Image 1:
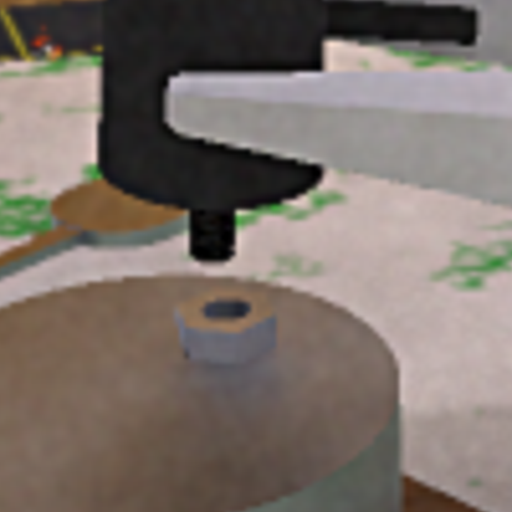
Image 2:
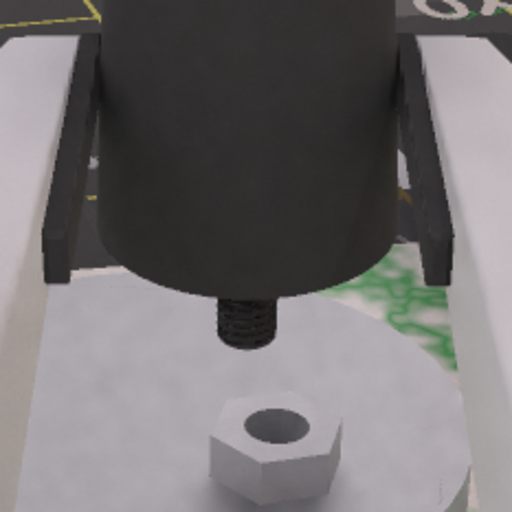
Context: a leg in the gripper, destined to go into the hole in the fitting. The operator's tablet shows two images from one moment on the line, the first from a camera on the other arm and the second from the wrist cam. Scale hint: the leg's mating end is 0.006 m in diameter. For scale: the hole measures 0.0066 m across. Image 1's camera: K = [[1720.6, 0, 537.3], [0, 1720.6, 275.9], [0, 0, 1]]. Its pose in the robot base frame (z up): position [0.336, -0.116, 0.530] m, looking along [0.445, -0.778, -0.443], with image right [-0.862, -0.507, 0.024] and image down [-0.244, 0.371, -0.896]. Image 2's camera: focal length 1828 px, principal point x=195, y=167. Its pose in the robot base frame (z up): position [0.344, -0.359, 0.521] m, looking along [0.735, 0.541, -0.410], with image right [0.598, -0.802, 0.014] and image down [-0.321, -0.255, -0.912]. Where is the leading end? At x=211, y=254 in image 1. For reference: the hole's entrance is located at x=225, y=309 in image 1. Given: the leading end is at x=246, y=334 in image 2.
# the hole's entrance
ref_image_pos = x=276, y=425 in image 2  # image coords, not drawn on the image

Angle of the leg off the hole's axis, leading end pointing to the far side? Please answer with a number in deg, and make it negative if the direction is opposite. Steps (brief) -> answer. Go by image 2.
Leading end at x=246, y=334
30 mm back along its center line: x=247, y=56
If it were straight, that would be at x=255, y=47
The difference has a component of 8.5 px to the near side
At about 3.88 px/mm, that's 8.5 / 3.88 = 2.2 mm
Its top leans asin(2.2 / 30) = 4° that way, so its leading end points to the far side
=> +4
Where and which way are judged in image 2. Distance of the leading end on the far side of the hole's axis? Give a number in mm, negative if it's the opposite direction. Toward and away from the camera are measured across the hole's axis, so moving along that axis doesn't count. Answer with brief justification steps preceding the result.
Image 2: leading end at x=246, y=334, hole at x=276, y=425
Image 1: leading end at x=211, y=254, hole at x=225, y=309
Let g be the gap along the axis, d the offset away from image 2's camera, and s the offset to the right in image 2
s ≈ -3.3 mm
In image 2 it looks 8.7 mm out along the axis: 0.85 g + 0.53 d + 0.01 s = 8.7
In image 1 it looks -1.3 mm across the axis (right is positive): -0.99 d + 0.13 s = -1.3
Solving: g = 9.7 mm, d = 0.9 mm
=> +0.9
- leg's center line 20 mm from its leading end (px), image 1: x=213, y=112
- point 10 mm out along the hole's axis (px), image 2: x=280, y=338
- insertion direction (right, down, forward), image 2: [-0.01, 0.91, 0.41]
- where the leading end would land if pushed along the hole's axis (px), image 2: x=244, y=419
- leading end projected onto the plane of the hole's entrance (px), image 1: x=216, y=321
